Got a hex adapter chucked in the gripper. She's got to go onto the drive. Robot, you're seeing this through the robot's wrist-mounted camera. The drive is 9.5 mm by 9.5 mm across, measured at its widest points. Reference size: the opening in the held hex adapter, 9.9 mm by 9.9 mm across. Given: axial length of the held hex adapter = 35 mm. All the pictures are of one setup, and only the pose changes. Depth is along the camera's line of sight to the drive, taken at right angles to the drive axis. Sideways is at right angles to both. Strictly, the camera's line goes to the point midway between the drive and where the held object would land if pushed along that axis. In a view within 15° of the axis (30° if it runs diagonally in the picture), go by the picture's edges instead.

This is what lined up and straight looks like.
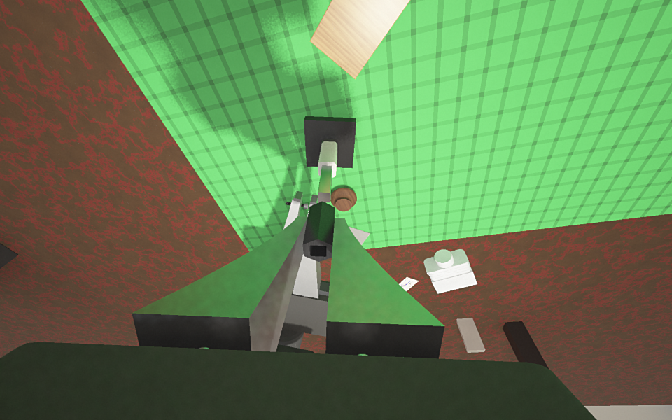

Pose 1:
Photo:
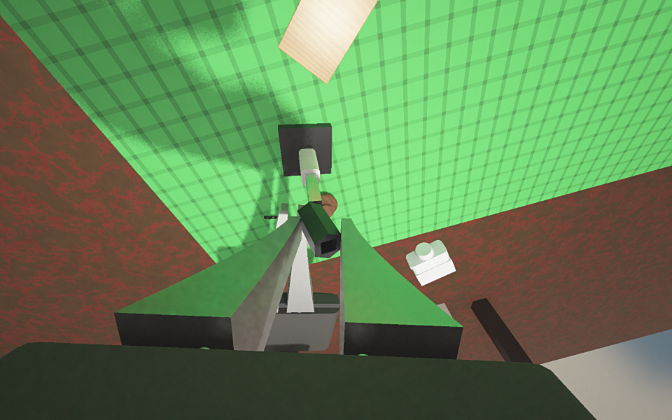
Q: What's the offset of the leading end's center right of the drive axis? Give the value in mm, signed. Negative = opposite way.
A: -4.8
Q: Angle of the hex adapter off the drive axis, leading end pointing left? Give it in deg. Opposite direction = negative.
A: +14
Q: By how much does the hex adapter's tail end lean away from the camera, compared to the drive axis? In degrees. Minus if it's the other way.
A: -1
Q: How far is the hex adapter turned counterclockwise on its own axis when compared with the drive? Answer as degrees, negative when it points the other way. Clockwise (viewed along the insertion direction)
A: 0
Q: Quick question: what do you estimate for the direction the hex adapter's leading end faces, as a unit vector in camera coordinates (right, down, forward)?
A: [-0.40, -0.54, 0.74]

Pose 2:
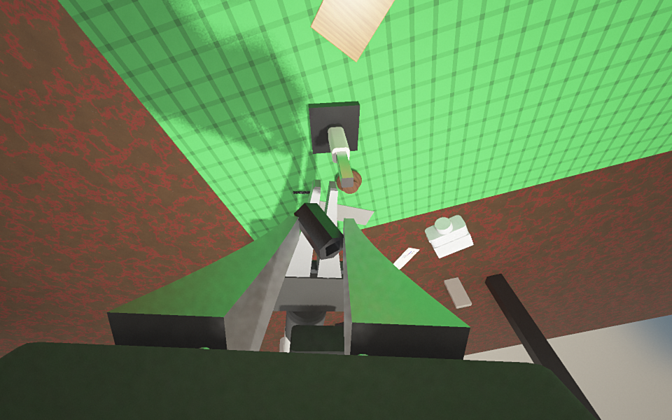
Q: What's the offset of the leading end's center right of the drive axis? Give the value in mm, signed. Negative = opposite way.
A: -33.4
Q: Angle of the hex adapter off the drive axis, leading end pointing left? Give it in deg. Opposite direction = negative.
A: +25
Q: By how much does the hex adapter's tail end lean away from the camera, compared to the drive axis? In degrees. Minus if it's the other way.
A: +3
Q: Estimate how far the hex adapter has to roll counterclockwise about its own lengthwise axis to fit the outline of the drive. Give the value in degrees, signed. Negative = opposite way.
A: -1
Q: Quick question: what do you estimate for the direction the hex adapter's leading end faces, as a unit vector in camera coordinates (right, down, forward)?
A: [-0.53, -0.60, 0.60]

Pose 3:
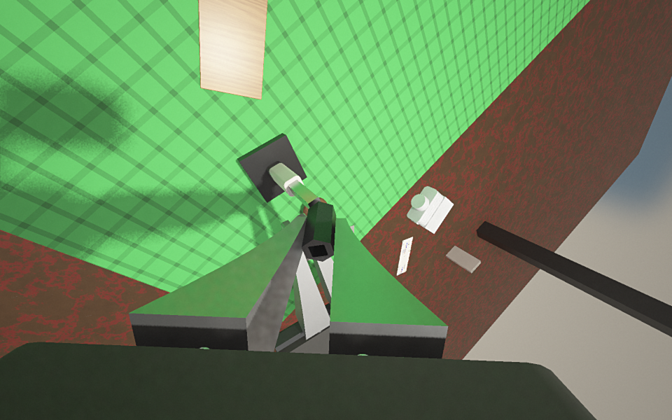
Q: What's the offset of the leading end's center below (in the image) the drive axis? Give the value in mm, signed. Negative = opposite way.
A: +0.5
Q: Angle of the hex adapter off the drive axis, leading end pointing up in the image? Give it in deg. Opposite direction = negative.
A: +32
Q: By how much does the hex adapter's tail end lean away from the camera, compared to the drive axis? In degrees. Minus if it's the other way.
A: -12
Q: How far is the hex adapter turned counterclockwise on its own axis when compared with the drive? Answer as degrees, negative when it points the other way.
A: -6
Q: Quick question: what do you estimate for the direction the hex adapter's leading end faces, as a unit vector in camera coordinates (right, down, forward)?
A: [0.03, -0.64, 0.76]

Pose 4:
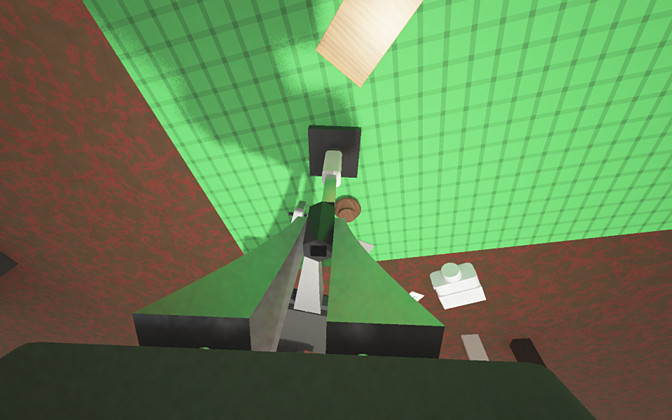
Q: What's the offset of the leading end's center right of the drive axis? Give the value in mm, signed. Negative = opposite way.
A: -3.6
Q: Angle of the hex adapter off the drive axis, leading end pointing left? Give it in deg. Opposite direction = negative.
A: +1
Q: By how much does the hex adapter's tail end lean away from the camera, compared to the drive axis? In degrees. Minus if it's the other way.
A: +3
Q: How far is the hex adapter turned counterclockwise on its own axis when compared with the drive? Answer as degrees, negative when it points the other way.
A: 0
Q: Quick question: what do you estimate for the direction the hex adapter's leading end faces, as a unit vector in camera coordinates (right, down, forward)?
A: [0.03, -0.64, 0.76]
